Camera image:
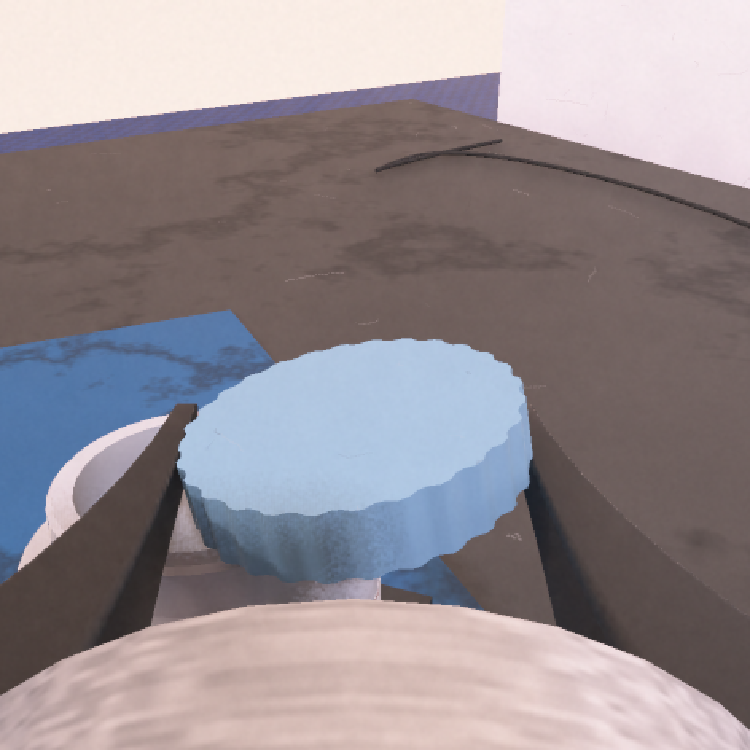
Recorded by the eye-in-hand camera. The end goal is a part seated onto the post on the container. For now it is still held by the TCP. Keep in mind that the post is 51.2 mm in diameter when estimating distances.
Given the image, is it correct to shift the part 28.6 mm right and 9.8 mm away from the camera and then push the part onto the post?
No. That move goes the wrong way. Tilt the part's tail end 10° right and 3° towards the camera, pivoting on its lower end. Move the part 28.6 mm left and 9.8 mm away from the camera. Then slide it straight on.
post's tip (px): (195, 478)
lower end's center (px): (361, 474)
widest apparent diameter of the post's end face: 283 px
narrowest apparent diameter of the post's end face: 152 px
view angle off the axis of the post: 57°
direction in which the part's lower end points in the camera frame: [0.18, 0.88, 0.43]
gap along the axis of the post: 5.5 mm
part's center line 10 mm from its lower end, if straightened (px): (361, 422)
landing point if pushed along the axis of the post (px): (361, 501)
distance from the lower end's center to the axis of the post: 30.2 mm
